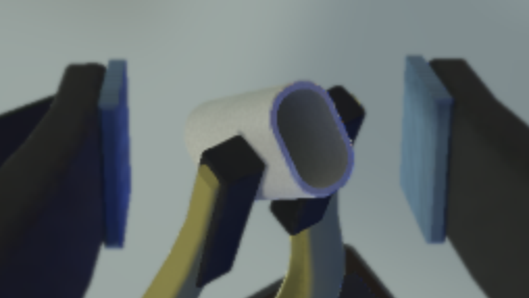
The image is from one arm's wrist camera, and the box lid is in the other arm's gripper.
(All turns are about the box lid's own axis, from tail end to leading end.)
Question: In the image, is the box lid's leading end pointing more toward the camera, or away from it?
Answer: Toward

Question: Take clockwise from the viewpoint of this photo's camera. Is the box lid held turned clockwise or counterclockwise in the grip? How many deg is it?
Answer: Counterclockwise, 2°
